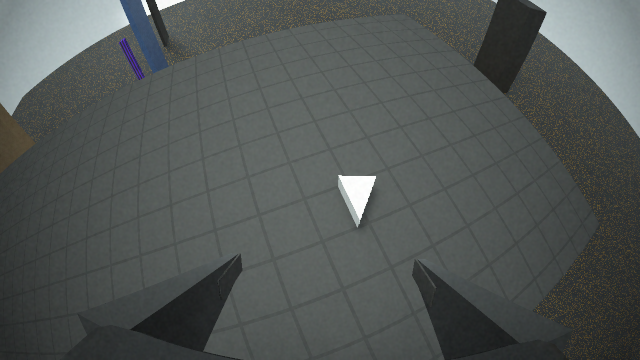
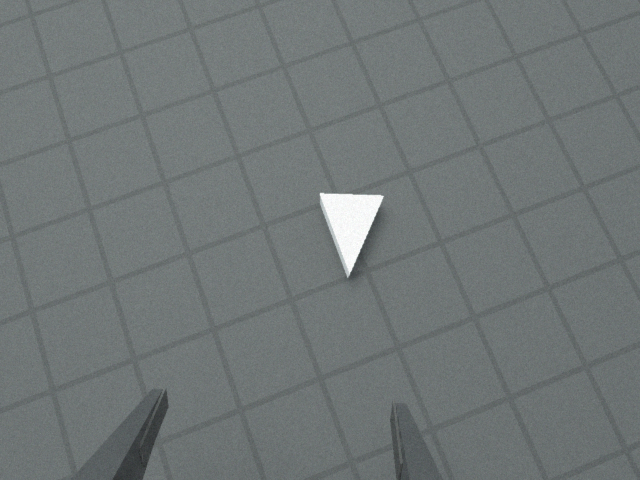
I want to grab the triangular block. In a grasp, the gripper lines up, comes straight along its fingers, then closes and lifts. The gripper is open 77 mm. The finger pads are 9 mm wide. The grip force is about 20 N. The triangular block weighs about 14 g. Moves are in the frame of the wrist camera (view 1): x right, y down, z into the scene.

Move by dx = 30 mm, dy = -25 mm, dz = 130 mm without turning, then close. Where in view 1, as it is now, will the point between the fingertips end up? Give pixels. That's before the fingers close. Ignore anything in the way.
(355, 194)

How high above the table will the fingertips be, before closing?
12 mm

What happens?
It's held firmly, and lifts cleanly.
